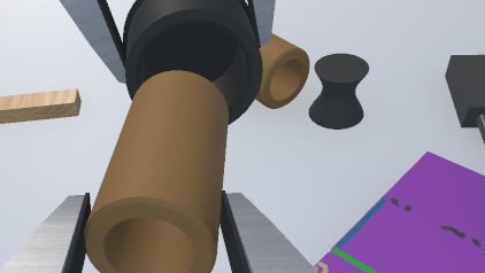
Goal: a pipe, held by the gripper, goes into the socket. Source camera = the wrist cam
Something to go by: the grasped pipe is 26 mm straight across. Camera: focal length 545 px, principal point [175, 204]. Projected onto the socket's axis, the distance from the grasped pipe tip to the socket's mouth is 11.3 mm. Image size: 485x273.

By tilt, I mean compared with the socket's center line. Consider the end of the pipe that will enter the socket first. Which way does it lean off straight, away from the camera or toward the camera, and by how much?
Away from the camera, 1.9°

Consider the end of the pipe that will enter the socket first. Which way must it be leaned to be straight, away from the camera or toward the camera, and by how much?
Toward the camera, 1.9°

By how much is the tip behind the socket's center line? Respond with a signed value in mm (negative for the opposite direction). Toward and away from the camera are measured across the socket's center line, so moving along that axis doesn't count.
+5.0

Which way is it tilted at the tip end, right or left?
right

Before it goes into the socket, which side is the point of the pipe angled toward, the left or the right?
It's angled toward the right.

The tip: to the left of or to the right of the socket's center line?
left

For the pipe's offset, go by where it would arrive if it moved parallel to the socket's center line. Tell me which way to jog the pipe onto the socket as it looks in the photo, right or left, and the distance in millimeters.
Right, 5.1 millimeters

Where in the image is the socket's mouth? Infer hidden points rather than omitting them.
[194, 76]

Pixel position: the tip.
[179, 115]

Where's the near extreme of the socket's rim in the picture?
[189, 25]

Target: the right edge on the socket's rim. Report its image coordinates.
[247, 70]

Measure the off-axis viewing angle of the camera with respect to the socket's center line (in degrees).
27.2

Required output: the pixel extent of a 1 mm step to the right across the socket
3.6

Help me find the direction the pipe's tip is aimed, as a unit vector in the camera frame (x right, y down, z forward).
[0.12, -0.63, 0.77]

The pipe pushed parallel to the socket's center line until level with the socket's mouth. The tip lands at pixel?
[177, 95]

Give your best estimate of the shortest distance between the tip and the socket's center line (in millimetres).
7.1

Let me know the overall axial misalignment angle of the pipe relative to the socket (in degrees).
9.1
